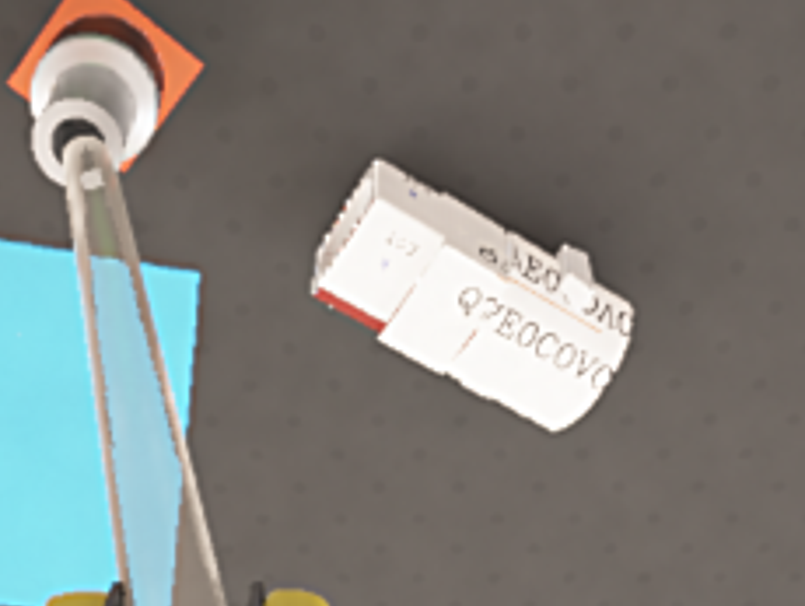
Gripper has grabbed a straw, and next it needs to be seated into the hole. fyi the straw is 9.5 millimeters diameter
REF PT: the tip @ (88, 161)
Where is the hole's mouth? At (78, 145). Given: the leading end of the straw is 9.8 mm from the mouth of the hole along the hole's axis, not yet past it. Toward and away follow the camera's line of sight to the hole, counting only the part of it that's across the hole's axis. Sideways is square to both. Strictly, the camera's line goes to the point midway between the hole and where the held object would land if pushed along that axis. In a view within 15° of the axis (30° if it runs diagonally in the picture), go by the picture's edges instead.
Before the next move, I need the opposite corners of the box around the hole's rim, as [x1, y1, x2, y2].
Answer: [50, 117, 106, 172]
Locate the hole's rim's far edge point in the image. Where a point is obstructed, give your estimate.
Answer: (69, 170)
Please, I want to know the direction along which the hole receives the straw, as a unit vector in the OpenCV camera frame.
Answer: [-0.11, -0.55, 0.83]
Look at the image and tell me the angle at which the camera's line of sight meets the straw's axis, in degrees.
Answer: 15°
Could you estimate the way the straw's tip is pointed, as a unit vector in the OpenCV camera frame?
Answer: [-0.25, -0.53, 0.81]
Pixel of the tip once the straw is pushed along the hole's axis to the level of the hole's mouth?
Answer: (93, 147)
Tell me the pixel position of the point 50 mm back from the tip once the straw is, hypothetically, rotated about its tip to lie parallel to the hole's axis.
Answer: (57, 249)
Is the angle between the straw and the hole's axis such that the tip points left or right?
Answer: left
